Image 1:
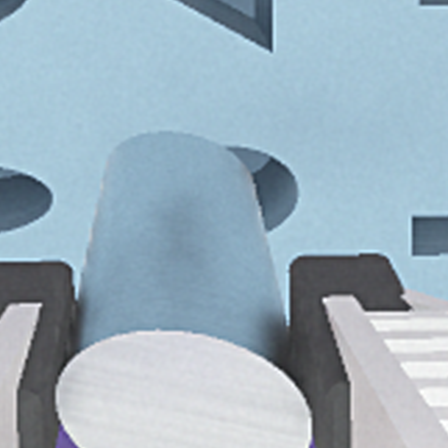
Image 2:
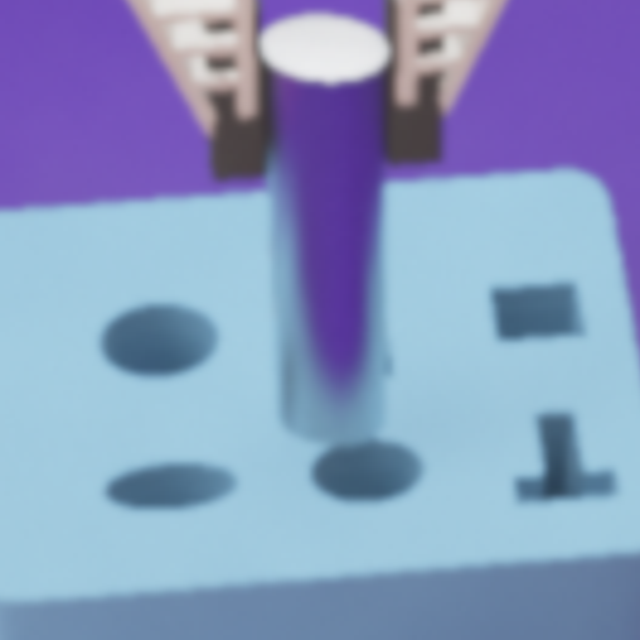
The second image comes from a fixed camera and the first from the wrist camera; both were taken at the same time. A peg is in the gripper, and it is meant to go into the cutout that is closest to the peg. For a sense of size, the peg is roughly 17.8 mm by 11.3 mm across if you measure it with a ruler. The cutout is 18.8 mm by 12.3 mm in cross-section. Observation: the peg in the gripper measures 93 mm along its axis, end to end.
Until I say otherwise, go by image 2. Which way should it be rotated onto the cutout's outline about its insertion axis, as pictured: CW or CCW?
CCW
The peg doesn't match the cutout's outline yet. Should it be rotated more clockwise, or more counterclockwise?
It should be rotated more counterclockwise.
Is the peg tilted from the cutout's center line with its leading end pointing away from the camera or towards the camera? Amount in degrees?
2 deg towards
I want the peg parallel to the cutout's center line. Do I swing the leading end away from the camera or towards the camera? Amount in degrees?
2 deg away
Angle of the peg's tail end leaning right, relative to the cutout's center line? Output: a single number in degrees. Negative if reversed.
-1
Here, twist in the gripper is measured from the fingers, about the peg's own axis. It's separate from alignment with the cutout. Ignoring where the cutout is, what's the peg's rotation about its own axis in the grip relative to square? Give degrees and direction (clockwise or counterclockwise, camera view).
13° clockwise
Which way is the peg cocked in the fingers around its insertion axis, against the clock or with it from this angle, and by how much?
With the clock, 13°
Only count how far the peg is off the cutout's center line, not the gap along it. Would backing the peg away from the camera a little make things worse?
Yes
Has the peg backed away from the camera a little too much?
Yes
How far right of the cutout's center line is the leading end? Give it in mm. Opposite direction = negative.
-6.1
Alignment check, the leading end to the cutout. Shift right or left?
Right
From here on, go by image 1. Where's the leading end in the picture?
(179, 180)
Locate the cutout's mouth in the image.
(223, 194)
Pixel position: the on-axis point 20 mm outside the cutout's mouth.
(231, 231)
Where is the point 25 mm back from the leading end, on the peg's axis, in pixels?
(180, 221)
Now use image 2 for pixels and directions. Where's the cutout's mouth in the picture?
(367, 470)
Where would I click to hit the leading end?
(331, 416)
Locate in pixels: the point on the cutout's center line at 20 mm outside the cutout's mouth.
(369, 404)
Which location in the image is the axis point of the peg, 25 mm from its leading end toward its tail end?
(329, 325)
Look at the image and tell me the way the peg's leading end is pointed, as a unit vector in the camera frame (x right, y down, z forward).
[0.01, 0.68, 0.73]
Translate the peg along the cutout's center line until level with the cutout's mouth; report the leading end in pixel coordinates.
(330, 451)
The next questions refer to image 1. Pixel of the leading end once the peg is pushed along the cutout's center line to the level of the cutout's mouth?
(177, 162)
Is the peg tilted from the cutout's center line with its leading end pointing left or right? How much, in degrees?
1 deg right
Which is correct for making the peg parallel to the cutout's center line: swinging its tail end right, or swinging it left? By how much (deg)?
1 deg right
